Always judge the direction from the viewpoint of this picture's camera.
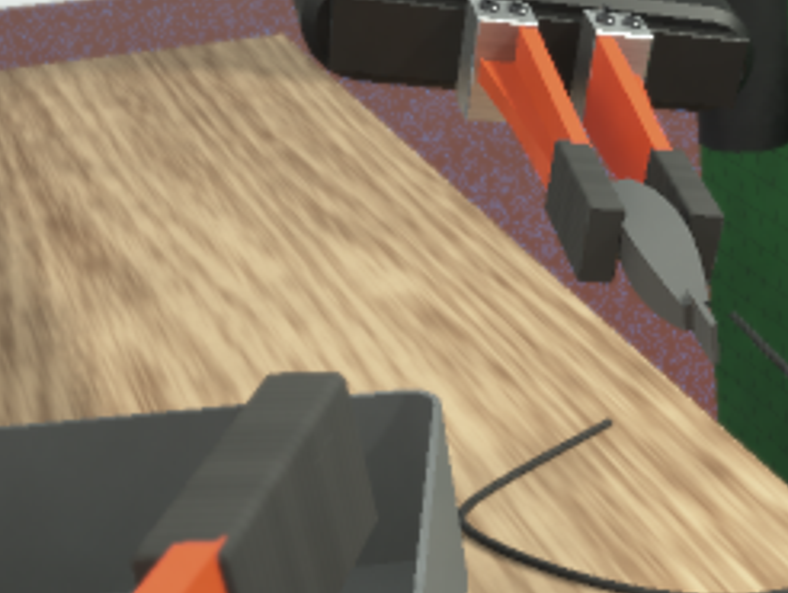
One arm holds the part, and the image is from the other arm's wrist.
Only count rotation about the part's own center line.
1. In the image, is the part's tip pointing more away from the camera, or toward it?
Toward

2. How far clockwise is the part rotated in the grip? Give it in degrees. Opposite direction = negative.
-15
